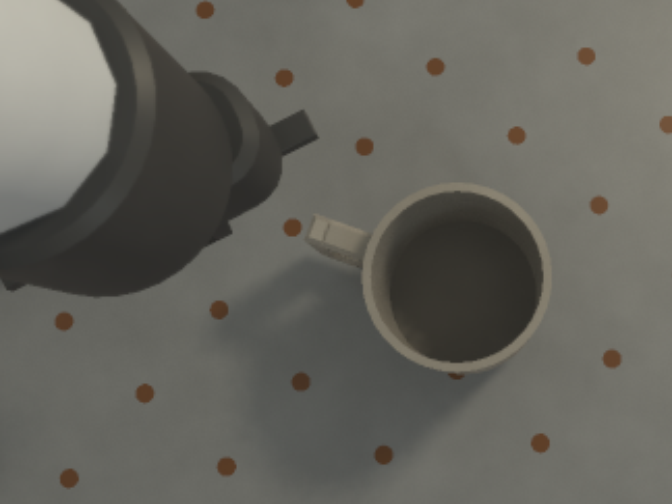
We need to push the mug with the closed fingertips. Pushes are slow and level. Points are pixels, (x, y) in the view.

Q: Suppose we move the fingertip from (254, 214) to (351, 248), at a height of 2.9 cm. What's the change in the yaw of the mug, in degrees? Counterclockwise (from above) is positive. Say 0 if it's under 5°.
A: 0
